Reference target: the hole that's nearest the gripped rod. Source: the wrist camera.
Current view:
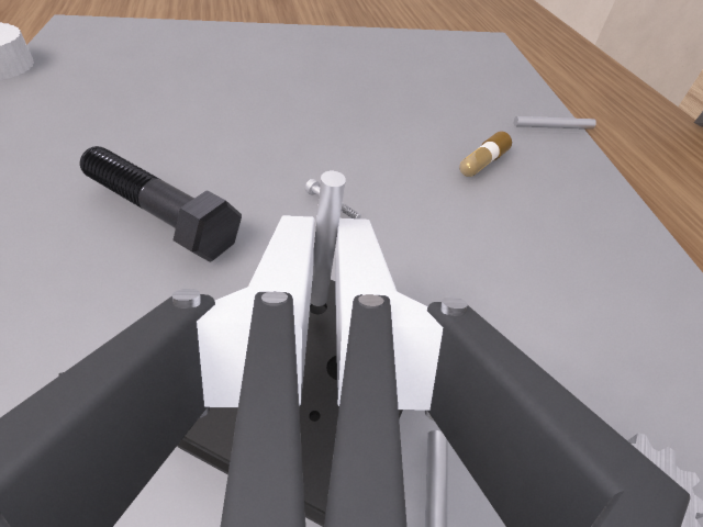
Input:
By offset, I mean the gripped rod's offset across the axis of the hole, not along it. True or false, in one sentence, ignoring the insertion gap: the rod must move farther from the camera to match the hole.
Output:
True, it must move farther from the camera.
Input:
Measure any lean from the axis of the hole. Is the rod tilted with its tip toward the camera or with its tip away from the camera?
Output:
It's tilted 2° with its tip away from the camera.
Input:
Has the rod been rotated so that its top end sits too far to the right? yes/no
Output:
yes
